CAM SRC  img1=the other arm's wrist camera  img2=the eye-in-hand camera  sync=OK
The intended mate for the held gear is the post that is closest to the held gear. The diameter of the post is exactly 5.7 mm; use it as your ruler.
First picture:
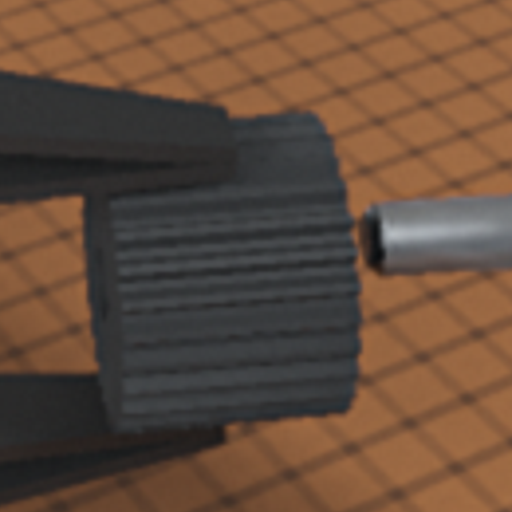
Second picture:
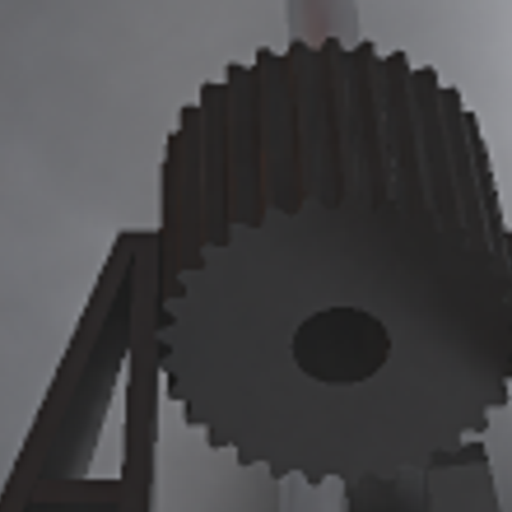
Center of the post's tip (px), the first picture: (364,240)
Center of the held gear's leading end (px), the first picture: (325,261)
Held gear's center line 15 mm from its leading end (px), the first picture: (130,277)
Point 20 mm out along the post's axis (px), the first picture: (103,257)
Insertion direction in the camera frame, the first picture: [1.00, -0.06, 0.03]
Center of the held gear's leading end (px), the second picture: (324,175)
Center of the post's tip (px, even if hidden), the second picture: (336,139)
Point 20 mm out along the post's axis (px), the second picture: (358,325)
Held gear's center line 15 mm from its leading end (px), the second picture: (338,321)
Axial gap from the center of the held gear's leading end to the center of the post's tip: 3.1 mm
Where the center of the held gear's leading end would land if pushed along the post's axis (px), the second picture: (321,150)
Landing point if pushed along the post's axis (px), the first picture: (365,258)
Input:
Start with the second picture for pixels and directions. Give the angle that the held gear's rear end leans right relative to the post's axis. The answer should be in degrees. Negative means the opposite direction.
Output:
-0.2
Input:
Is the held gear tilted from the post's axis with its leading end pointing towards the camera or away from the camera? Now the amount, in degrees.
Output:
Towards, 1.5°
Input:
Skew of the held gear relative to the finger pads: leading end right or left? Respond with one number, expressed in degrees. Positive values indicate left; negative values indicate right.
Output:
-0.1
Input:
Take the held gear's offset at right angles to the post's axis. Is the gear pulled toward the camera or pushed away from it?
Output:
pushed
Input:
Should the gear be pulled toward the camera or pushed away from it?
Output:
pulled
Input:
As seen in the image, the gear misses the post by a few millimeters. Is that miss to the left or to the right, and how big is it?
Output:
To the left, 1.1 mm
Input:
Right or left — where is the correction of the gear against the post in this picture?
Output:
Right
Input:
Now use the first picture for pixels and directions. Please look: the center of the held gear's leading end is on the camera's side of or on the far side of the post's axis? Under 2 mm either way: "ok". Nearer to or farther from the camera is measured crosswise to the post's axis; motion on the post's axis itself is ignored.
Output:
ok
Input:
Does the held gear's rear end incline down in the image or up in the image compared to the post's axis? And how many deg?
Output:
Down, 1.0°
